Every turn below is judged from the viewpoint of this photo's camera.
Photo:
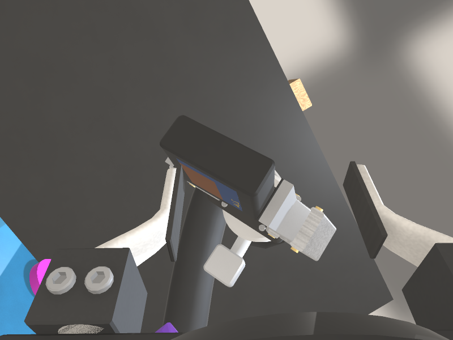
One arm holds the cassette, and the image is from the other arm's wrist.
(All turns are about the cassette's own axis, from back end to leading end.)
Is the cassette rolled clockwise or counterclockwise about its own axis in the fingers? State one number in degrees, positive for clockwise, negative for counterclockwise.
-2
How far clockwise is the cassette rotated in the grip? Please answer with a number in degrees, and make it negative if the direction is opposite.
-2
